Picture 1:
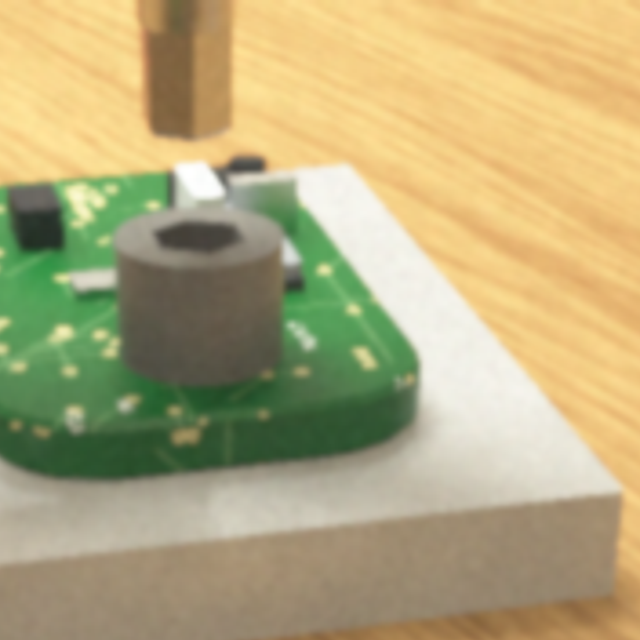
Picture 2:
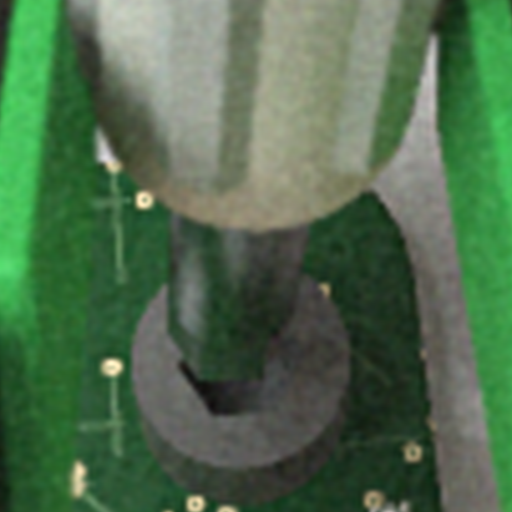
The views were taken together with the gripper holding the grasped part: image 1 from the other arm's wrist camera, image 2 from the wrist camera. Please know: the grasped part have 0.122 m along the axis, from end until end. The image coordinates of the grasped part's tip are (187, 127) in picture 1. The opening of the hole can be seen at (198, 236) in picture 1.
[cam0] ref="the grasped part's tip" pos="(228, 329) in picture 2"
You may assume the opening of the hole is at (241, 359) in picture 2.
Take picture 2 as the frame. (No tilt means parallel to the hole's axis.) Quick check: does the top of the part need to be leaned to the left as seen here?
Yes.
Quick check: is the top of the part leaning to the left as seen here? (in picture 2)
No.
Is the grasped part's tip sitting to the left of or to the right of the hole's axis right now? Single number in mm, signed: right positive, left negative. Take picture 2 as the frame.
-0.8
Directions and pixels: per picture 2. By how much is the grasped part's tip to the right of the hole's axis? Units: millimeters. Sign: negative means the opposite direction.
-0.8
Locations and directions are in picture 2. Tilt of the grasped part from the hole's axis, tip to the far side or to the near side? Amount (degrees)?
0°
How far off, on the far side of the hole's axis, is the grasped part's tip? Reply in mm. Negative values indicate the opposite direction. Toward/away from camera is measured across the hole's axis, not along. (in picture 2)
-0.8
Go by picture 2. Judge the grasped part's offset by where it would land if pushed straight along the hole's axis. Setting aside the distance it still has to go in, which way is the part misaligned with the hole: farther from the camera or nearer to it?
Nearer
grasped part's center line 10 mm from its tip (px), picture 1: (185, 19)
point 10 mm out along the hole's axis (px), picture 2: (239, 319)
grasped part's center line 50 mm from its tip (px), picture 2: (255, 49)
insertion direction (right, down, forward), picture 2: [-0.04, 0.46, 0.89]
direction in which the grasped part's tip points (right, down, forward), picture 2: [-0.09, 0.46, 0.88]
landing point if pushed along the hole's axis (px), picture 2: (230, 369)
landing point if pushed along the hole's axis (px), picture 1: (189, 233)
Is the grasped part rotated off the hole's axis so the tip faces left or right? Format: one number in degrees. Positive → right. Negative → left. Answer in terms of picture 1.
-1
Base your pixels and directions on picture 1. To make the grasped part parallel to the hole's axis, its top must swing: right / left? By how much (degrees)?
left, 1°
